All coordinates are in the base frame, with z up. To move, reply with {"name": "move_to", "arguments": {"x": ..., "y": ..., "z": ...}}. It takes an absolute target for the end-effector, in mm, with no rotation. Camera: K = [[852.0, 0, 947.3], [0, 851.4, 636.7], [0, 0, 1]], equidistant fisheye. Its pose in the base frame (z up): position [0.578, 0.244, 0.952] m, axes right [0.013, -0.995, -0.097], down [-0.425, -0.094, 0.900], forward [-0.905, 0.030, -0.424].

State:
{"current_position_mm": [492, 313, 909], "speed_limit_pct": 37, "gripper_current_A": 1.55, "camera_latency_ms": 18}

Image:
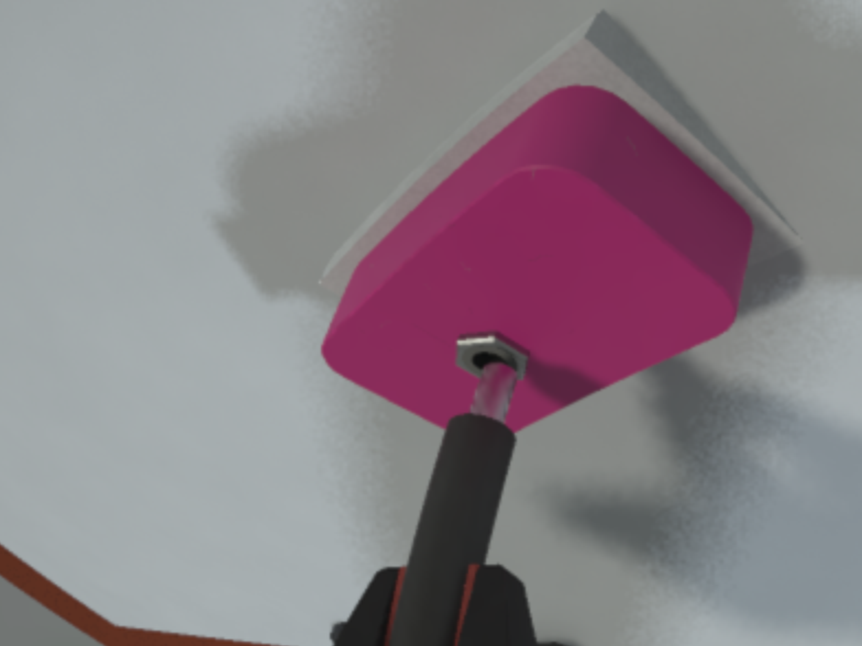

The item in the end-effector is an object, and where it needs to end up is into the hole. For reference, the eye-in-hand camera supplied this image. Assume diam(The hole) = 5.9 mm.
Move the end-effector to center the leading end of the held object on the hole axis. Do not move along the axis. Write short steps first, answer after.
Now at [492, 313, 909]
Move by [0, 2, 0]
x: 492 + 0 = 492
y: 313 + 2 = 315
z: 909 + 0 = 909
Answer: {"name": "move_to", "arguments": {"x": 492, "y": 315, "z": 909}}
